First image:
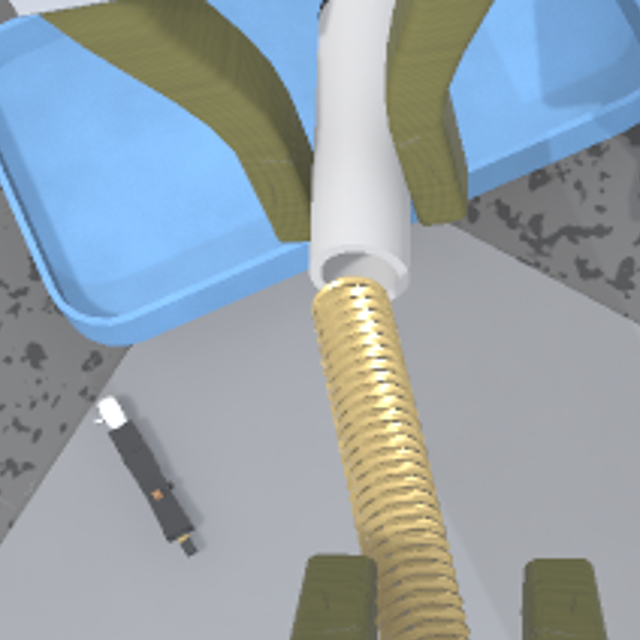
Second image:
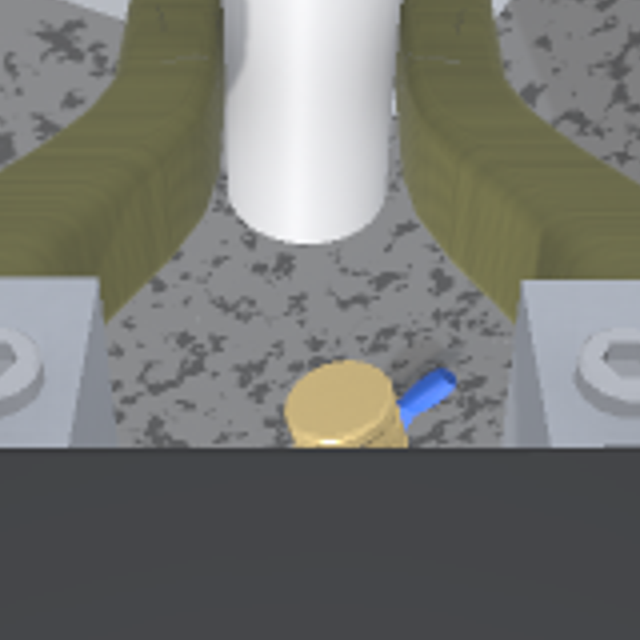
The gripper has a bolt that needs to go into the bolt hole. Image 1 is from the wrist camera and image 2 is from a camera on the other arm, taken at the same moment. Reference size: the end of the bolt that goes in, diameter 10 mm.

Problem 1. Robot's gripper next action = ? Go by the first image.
Swing the bolt's tail end 11° left and 12° farther from the camera, pivoting on its leading end. Shift the bolt 1.1 mm right and 13.2 mm farther from the camera. Then guide it straight in.
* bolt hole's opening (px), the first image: [359, 275]
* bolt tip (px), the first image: [350, 304]
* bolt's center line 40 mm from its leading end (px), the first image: [412, 582]
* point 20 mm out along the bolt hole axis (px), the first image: [355, 410]
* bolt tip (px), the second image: [337, 397]
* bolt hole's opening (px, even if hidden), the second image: [306, 186]
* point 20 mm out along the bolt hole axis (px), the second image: [302, 335]
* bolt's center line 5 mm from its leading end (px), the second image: [349, 437]
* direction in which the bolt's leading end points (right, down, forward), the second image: [-0.22, -0.80, -0.57]
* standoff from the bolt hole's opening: 12.8 mm
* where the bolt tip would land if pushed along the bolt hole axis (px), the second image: [343, 298]
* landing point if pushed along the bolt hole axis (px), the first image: [353, 212]
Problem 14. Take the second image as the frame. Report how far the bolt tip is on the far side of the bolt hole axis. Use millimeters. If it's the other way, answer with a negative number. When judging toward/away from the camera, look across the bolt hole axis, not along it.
-12.8
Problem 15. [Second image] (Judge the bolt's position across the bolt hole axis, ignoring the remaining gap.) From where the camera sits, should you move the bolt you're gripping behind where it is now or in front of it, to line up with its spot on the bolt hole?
Behind
